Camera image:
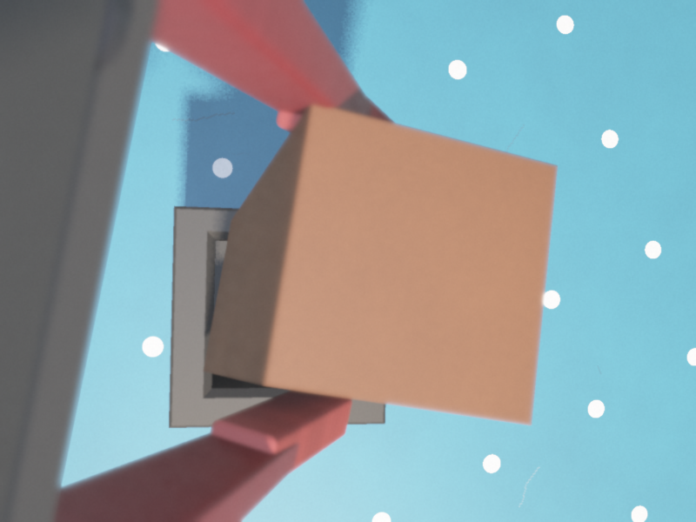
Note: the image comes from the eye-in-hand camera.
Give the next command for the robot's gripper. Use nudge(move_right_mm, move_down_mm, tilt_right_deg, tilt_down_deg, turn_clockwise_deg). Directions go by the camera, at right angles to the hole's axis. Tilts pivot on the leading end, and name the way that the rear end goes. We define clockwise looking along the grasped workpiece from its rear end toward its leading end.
nudge(-0.1, 2.5, -6, 9, -9)
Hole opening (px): (288,315)
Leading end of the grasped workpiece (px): (291,307)
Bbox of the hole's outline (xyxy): [211, 239, 363, 390]
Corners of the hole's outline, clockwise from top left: (215,239), (363,243), (359,388), (211,390)
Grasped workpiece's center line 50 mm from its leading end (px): (350,289)
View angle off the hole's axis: 8°
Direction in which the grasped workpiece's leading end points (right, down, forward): [-0.28, 0.13, 0.95]
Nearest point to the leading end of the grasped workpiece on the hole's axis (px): (291,317)
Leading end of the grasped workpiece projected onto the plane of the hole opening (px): (289,305)
